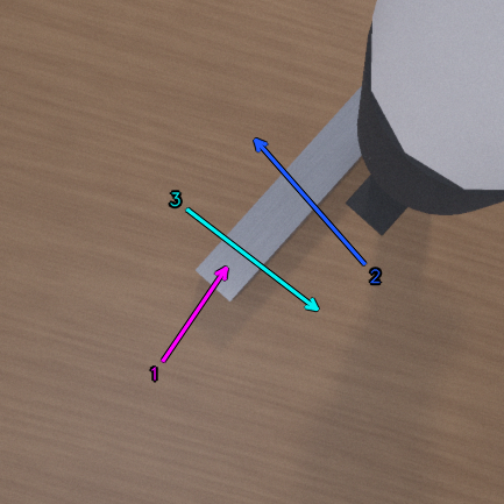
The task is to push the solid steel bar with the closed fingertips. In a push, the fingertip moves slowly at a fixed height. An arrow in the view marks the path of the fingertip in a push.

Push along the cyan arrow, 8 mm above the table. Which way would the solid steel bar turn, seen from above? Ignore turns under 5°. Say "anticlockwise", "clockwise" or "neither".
anticlockwise
